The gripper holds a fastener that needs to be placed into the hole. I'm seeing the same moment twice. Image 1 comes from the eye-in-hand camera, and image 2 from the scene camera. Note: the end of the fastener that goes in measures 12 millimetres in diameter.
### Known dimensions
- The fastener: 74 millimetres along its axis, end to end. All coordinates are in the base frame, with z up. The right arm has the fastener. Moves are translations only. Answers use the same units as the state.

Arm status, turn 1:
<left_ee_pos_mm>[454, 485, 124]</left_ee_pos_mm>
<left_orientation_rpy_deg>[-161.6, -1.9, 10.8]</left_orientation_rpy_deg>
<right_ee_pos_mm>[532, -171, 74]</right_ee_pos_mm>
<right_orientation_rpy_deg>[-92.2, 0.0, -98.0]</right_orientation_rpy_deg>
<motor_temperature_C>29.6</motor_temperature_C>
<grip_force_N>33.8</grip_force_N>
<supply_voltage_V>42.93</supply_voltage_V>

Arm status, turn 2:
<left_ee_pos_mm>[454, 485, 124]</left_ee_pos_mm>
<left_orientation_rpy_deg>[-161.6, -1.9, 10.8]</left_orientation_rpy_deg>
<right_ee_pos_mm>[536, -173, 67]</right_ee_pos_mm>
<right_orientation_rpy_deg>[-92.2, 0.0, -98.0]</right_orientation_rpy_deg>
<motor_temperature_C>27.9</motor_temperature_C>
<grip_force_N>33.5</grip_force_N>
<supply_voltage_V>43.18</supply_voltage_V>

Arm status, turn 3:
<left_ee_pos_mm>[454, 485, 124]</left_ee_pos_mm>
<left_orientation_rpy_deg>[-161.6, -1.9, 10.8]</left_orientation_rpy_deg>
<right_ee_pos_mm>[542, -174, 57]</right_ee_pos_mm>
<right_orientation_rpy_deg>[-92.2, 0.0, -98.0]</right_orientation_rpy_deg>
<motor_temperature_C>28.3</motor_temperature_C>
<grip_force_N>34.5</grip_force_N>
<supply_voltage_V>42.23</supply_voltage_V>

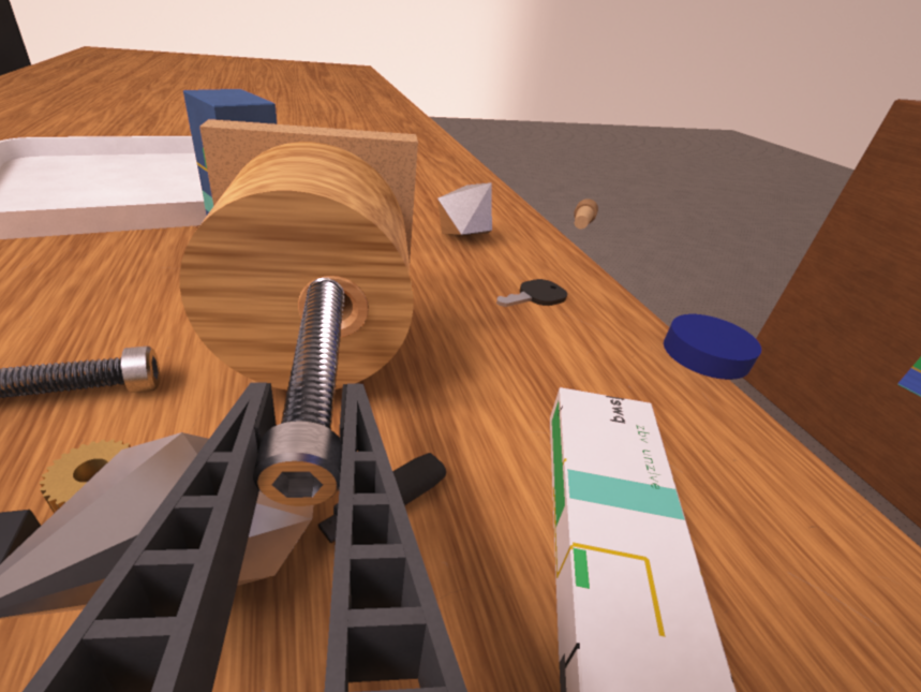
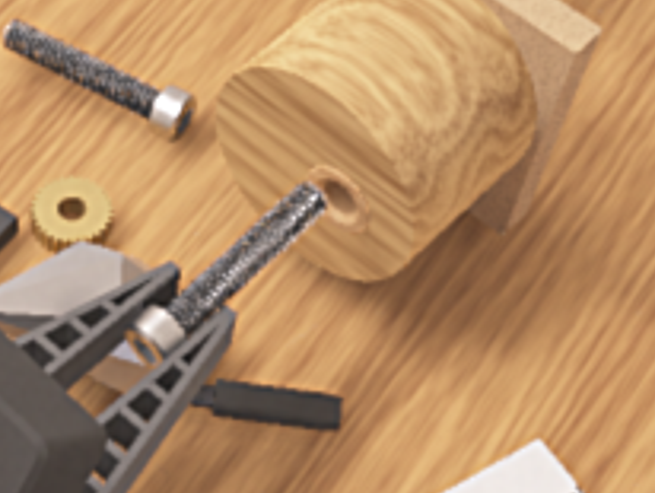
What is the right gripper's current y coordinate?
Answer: -174
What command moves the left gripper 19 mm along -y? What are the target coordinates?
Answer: [454, 466, 124]
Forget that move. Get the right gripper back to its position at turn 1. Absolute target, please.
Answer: [532, -171, 74]
